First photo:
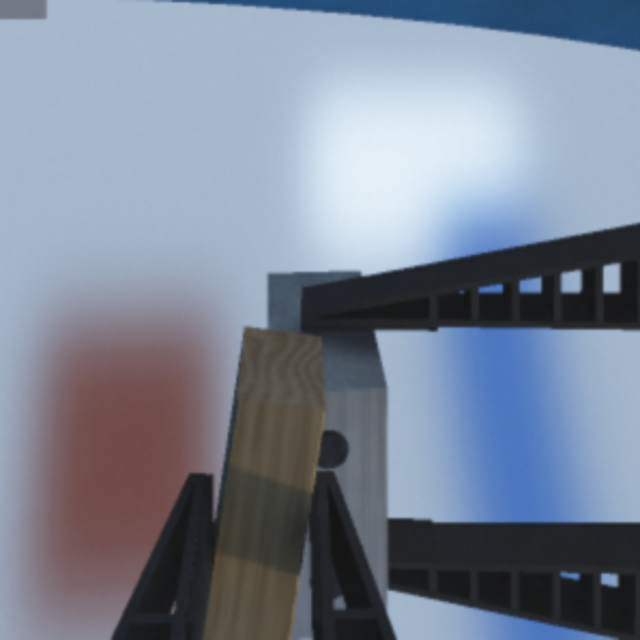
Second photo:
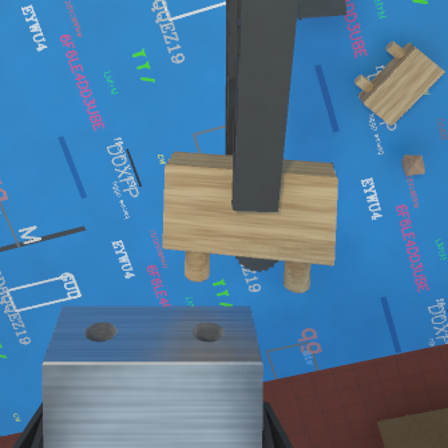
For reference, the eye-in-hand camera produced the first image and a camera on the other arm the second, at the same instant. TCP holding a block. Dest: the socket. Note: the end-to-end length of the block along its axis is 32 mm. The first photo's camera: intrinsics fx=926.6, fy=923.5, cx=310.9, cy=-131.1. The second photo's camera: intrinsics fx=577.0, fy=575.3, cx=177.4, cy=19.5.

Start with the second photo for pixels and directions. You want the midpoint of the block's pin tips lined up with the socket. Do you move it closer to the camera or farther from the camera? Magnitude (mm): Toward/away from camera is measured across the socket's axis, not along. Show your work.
The second photo: leading end at (246, 282), socket at (154, 331)
The first photo: leading end at (266, 418), socket at (329, 515)
Let g be the gap along the axis, d the offset away from the second photo's camera, and s the offset to the right in the second photo
s ≈ 23.3 mm
In the second photo it looks 11.1 mm out along the axis: 0.84 g + 0.54 d - 0.05 s = 11.1
In the first photo it looks -9.9 mm across the axis (right is positive): -0.99 d + 0.13 s = -9.9
Solving: g = 6.2 mm, d = 13.1 mm
So: 13.1 mm closer
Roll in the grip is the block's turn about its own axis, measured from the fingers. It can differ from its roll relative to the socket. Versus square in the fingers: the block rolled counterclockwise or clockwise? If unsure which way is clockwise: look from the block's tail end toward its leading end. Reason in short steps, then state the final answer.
Across its leading end, its midline runs from (184, 275) to (309, 289)
Square in the fingers, that would run from (184, 280) to (307, 284)
So it's rolled about 9° clockwise
So: clockwise
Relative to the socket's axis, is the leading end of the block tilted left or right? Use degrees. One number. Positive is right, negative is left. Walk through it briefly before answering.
Leading end at (246, 282)
10 mm back along its center line: (247, 245)
If it were straight, that would be at (246, 246)
The difference has a component of 1.1 px right
At about 3.79 px/mm, that's 1.1 / 3.79 = 0.3 mm
Its tail end leans asin(0.3 / 10) = 2° that way, so its leading end points left
So: -2
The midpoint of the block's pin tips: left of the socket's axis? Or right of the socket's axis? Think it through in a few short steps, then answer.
Leading end at (246, 282), socket at (154, 331)
Gap along the axis ≈ 6.1 mm
Pushed straight in, it lands at (245, 304)
Its miss has a component of 91.1 px right
Scale that way ≈ 3.91 px/mm
Offset = 91.1 / 3.91 = 23.3 mm
So: right
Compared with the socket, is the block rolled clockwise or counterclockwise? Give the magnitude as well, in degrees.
9° clockwise
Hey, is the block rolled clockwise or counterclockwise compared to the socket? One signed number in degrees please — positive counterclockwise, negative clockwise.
-9
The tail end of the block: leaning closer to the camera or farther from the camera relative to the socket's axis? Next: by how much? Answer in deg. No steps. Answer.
2° farther
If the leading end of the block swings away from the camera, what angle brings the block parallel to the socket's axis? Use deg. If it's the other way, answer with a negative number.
2
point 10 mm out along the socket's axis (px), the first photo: (333, 555)
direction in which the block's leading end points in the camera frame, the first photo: [-0.02, -0.01, 1.00]
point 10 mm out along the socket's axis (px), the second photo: (154, 292)
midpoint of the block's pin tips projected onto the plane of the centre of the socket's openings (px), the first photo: (265, 398)
